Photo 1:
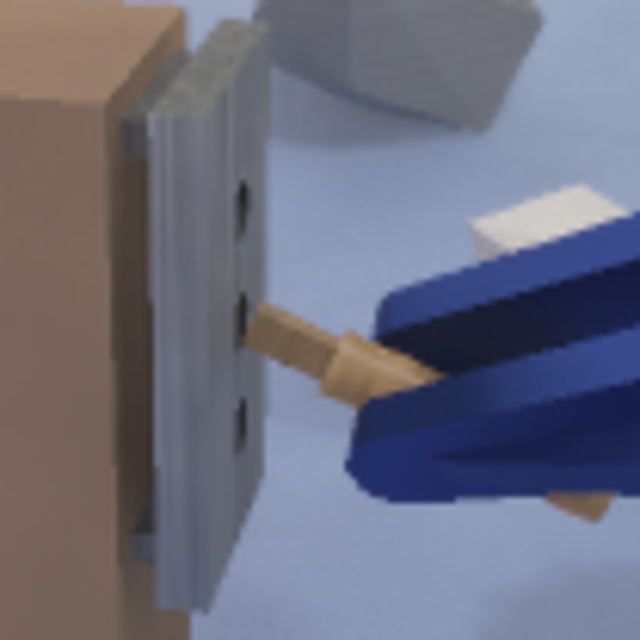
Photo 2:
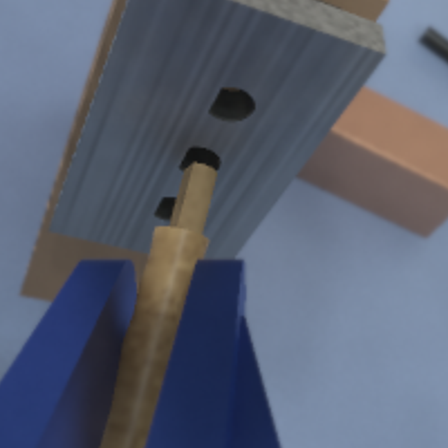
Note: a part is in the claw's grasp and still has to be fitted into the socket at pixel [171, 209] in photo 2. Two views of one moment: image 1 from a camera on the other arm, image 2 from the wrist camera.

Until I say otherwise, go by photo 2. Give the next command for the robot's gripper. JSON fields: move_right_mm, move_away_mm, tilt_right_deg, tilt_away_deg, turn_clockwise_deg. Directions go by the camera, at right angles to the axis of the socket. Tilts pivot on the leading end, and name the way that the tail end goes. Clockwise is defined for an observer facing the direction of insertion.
{"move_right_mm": -2.6, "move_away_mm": 10.0, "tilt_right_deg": 7, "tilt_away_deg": -20, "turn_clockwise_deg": -4}
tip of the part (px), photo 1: (251, 322)
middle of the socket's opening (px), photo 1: (241, 426)
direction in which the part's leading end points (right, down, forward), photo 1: [-0.90, -0.43, 0.11]
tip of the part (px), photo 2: (199, 169)
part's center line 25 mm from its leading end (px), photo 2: (136, 407)
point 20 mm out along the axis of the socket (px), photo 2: (146, 370)
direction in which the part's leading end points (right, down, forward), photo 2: [0.18, -0.88, 0.44]
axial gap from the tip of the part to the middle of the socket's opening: 0.9 mm
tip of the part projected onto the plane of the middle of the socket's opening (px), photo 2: (200, 162)
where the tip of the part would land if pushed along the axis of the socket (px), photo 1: (242, 321)
